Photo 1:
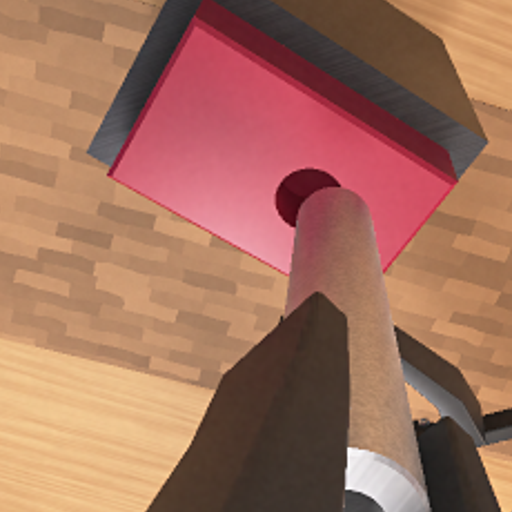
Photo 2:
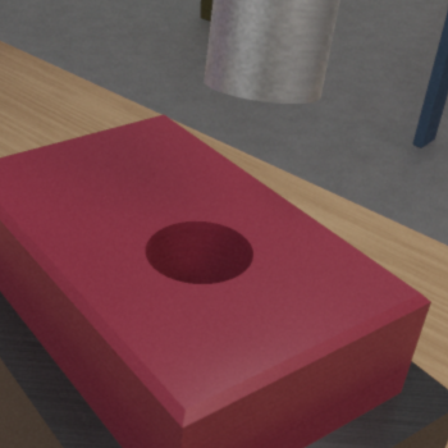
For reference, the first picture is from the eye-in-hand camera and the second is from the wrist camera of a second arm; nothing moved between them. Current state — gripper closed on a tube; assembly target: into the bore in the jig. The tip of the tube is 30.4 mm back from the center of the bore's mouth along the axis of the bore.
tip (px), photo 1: (334, 224)
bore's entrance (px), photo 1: (309, 200)
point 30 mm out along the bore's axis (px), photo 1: (307, 249)
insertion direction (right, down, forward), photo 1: [0.04, -0.53, 0.85]
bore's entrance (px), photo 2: (199, 250)
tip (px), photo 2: (262, 88)
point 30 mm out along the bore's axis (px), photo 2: (207, 100)
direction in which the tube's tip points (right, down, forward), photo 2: [-0.11, 0.85, 0.51]
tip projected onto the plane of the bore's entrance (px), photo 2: (246, 238)
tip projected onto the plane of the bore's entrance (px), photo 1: (333, 176)
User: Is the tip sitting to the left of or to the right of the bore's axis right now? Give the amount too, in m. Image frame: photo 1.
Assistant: 0.007 m right
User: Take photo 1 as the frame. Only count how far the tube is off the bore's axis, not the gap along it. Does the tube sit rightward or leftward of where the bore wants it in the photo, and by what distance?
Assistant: Rightward, 7 mm
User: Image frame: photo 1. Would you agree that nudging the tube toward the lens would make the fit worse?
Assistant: Yes
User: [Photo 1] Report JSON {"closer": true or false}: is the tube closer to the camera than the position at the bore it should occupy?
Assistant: {"closer": true}
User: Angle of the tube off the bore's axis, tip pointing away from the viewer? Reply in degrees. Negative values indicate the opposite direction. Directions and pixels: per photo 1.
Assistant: 12
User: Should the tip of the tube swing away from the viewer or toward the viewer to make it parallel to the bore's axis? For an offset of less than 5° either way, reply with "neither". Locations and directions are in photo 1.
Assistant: toward
